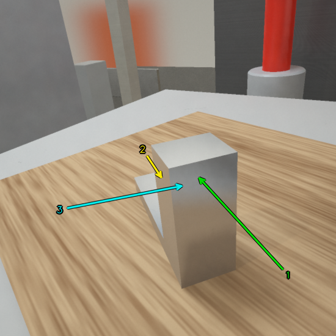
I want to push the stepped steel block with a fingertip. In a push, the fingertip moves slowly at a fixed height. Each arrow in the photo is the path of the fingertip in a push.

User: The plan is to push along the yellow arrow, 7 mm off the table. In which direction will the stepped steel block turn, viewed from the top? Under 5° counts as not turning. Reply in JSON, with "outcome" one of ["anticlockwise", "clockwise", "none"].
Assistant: {"outcome": "none"}
